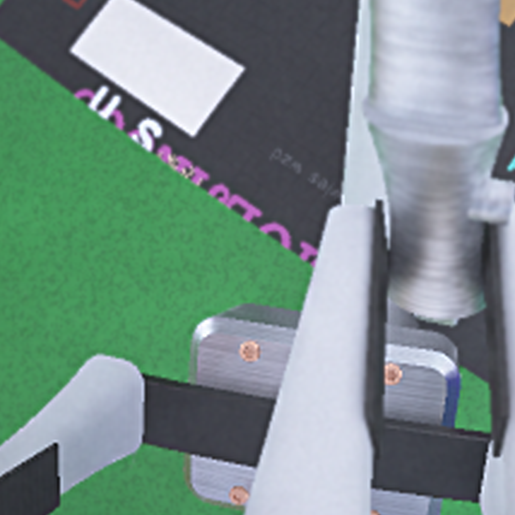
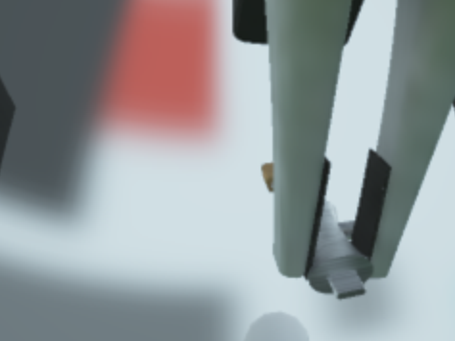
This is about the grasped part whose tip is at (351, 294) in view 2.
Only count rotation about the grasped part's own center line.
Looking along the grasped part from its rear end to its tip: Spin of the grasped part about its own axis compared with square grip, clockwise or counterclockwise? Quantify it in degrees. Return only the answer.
14 degrees clockwise

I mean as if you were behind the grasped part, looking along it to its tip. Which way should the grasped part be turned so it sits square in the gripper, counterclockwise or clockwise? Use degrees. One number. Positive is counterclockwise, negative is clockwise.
14

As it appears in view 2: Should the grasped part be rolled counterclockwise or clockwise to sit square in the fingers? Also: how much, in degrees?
14 degrees clockwise

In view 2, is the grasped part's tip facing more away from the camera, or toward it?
toward
